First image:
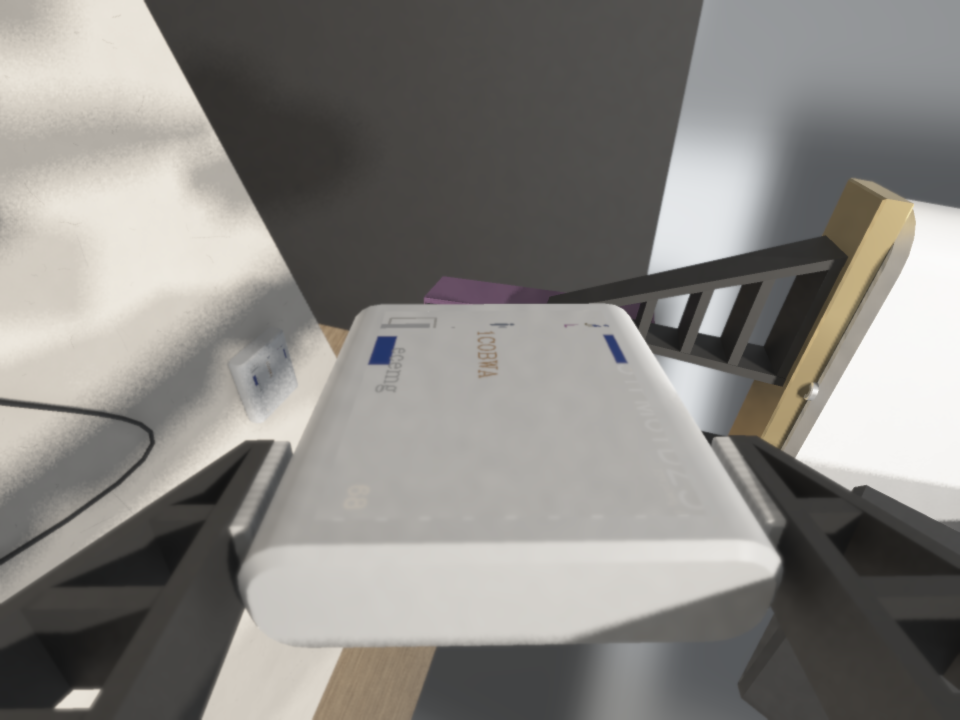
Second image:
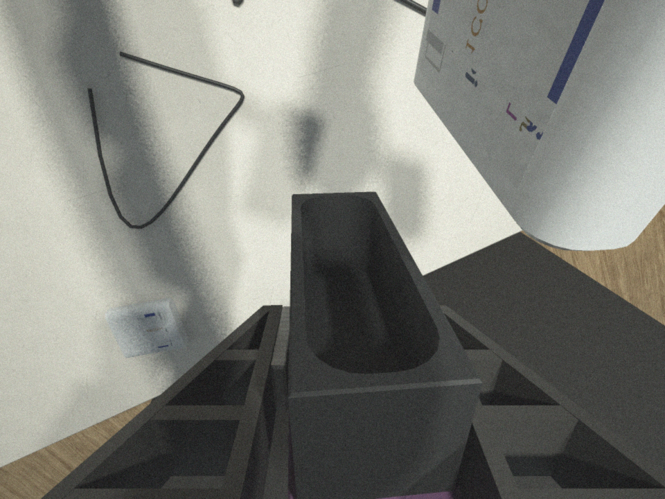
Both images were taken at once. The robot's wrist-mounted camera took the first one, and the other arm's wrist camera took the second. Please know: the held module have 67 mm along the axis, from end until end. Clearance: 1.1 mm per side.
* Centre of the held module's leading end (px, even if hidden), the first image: [492, 336]
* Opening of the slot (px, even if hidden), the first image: [515, 391]
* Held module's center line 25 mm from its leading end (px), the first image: [497, 399]
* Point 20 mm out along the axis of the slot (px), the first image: [499, 434]
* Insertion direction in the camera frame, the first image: [0.25, -0.48, 0.84]
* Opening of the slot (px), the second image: [350, 250]
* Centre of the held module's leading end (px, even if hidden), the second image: [492, 141]
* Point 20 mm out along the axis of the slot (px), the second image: [352, 148]
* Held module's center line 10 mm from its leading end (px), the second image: [513, 85]
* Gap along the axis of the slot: 20.0 mm
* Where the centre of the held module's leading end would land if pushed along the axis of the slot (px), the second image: [473, 238]
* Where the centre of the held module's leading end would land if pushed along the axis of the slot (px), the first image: [511, 301]
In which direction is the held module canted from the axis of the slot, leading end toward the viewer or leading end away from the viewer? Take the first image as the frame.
Away
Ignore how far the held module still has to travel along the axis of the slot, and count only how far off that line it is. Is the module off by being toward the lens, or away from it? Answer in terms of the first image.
Toward the lens, 24.4 mm.
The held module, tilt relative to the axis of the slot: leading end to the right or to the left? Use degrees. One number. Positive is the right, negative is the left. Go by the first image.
-14.5
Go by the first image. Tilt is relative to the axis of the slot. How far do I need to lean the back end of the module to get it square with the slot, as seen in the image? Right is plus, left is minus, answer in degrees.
-14.5°
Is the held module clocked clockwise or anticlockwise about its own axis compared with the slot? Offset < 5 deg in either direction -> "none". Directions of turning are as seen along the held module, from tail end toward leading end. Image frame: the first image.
none
